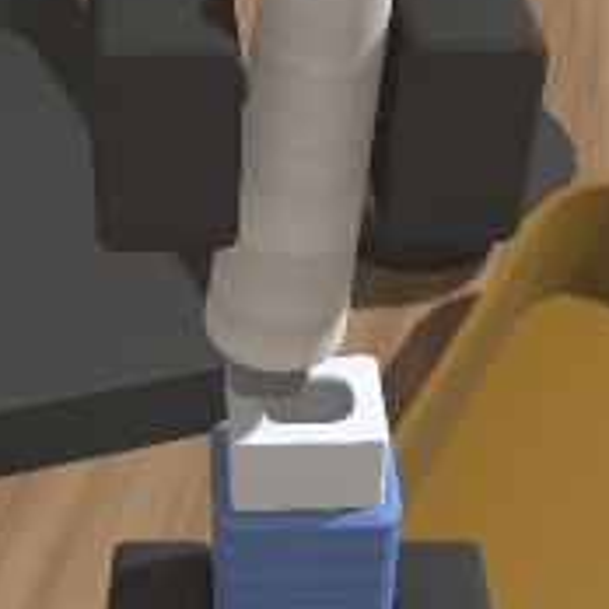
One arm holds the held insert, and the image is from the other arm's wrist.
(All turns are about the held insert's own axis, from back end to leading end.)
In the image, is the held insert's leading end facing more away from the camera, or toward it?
away

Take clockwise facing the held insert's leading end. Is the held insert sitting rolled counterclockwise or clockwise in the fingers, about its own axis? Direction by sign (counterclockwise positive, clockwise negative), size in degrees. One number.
0

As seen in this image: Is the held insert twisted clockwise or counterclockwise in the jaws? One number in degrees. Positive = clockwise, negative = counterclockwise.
0
